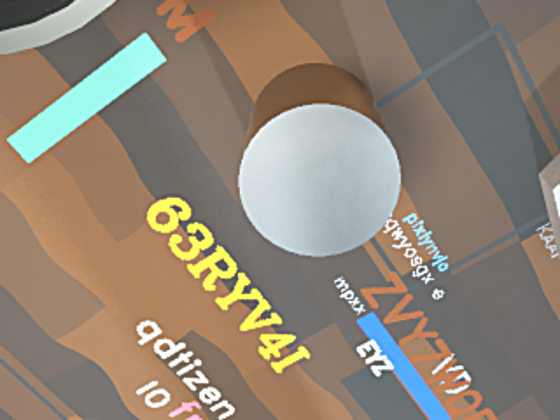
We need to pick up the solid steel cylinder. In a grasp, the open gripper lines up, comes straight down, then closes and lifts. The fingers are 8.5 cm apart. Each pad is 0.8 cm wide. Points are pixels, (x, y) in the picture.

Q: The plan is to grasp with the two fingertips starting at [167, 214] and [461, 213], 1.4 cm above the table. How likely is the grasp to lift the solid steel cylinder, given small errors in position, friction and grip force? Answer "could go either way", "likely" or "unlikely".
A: unlikely
